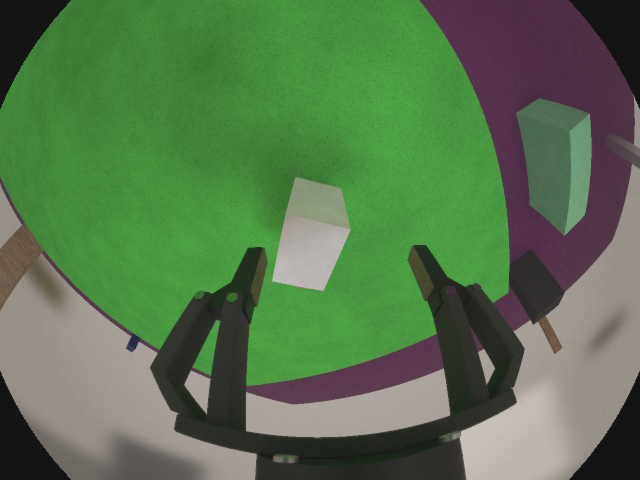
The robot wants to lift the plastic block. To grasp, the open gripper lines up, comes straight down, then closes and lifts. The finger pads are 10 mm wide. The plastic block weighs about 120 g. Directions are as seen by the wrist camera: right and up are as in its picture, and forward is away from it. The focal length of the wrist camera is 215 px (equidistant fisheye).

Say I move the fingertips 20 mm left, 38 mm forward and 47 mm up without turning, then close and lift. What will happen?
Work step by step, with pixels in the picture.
Open fingertips: [253, 185] and [359, 183]
Their height above the table: 24 mm
Way in: clear.
The fingers overlap it by 36 mm from their tips.
They meet a corner or a slope.
That's too steep for friction to hold.
Answer: It slips out as the fingers close.

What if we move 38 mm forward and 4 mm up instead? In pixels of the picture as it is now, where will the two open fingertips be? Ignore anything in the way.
[279, 245] and [387, 243]

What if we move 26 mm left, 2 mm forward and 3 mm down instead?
[222, 259] and [361, 259]

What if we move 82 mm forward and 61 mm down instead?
[290, 314] and [370, 312]
